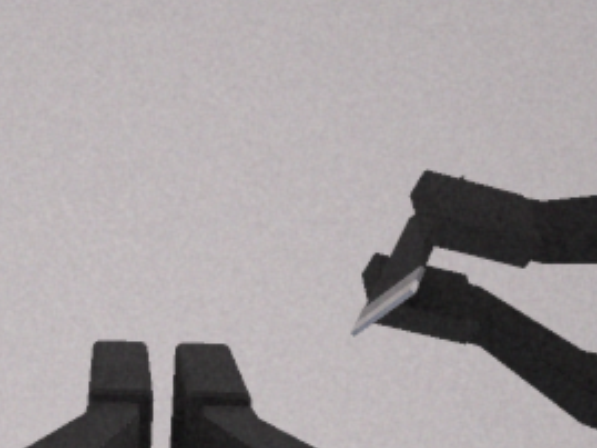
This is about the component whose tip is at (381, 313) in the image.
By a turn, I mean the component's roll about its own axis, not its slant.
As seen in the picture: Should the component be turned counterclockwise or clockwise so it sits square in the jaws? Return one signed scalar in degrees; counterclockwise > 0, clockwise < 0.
19
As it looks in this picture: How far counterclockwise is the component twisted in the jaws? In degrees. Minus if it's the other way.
-19
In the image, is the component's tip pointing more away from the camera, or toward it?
Toward
